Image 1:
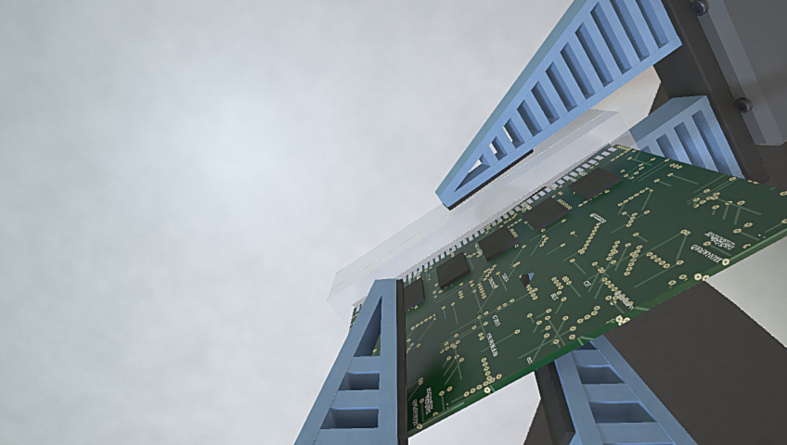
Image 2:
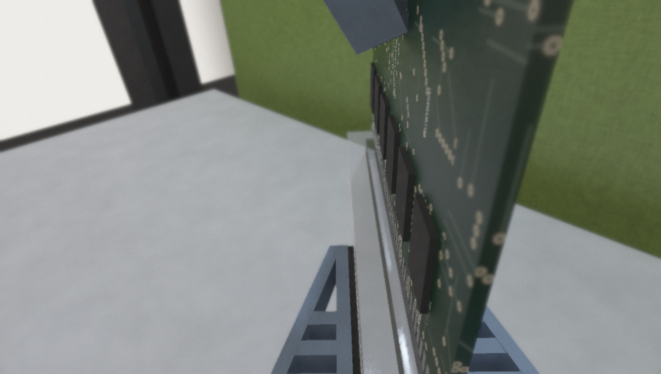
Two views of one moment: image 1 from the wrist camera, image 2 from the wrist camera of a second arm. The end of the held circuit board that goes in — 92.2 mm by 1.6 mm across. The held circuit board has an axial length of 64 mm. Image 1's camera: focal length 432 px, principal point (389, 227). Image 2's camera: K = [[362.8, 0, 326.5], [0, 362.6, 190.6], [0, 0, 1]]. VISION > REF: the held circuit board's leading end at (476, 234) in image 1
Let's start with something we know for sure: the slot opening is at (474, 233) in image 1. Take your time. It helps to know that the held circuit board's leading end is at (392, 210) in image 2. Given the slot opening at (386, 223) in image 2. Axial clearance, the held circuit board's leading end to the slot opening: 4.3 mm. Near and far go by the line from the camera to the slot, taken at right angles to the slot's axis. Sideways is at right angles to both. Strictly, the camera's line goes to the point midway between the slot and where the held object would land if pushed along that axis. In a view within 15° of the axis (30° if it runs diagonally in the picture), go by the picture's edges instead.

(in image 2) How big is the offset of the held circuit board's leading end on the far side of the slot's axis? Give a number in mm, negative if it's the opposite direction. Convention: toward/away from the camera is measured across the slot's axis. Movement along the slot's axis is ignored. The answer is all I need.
-0.4
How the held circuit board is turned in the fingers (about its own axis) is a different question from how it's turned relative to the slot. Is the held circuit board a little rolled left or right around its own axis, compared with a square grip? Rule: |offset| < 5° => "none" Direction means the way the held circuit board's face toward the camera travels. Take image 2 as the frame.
Right
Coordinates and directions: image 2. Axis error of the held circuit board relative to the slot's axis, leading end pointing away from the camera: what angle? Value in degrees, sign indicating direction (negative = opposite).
0
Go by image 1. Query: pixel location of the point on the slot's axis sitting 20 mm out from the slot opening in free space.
(486, 256)
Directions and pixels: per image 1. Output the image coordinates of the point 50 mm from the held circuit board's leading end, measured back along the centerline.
(519, 318)
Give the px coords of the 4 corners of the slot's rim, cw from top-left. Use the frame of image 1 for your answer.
(354, 303), (606, 143), (611, 152), (359, 310)
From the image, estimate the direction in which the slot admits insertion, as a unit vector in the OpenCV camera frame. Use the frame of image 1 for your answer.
[0.02, -0.31, 0.95]
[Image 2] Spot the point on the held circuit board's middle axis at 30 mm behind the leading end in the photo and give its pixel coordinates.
(400, 77)
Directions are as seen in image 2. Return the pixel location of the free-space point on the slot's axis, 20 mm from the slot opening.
(390, 147)
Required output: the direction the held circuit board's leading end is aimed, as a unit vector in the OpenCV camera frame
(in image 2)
[0.05, 0.84, 0.54]
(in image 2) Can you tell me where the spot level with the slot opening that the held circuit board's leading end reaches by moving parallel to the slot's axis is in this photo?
(391, 225)
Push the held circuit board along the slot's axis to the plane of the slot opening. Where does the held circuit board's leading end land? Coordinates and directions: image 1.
(474, 229)
